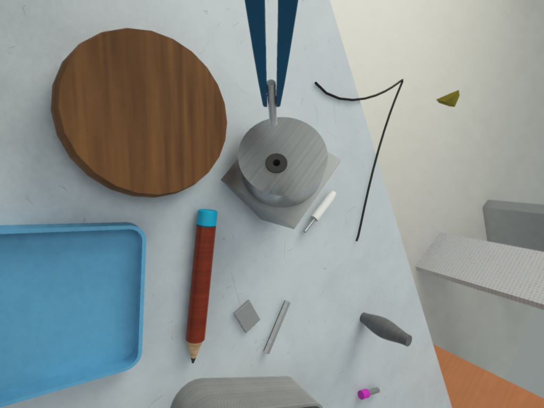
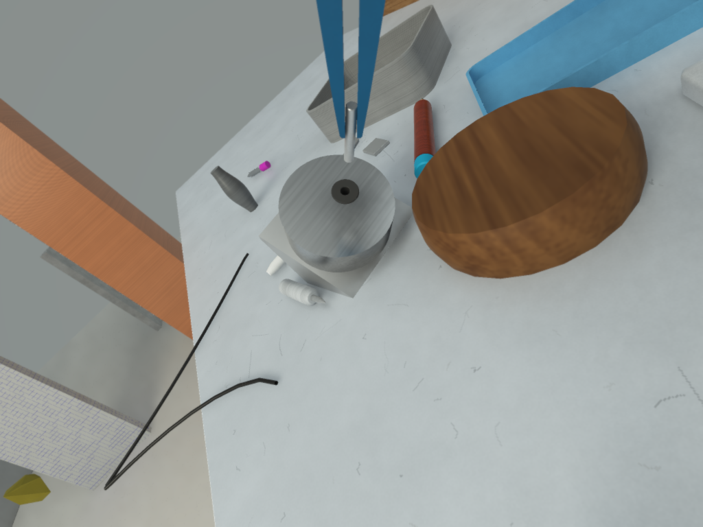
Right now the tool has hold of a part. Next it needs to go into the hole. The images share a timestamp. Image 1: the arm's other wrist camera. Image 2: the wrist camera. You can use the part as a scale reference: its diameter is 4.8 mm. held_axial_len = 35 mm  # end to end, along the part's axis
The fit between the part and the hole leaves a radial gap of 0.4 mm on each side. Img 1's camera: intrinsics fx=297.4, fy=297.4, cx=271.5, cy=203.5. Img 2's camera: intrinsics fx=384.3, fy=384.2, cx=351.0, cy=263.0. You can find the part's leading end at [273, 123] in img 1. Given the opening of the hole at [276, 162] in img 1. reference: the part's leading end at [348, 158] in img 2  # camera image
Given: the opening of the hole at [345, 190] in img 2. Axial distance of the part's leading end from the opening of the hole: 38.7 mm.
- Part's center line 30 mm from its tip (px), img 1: [271, 89]
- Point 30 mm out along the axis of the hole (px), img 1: [277, 140]
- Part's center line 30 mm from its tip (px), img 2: [351, 114]
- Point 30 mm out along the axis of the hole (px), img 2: [344, 159]
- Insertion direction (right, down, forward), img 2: [0.00, 0.36, 0.93]
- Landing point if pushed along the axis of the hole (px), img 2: [349, 199]
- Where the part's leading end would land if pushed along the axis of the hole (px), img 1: [273, 155]

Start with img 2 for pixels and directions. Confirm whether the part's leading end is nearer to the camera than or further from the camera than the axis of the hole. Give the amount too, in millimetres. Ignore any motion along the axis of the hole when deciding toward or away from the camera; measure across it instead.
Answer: Nearer, 6 mm

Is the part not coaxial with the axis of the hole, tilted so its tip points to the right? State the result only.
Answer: No

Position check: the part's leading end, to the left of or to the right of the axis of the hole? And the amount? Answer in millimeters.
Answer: Right, 2 mm
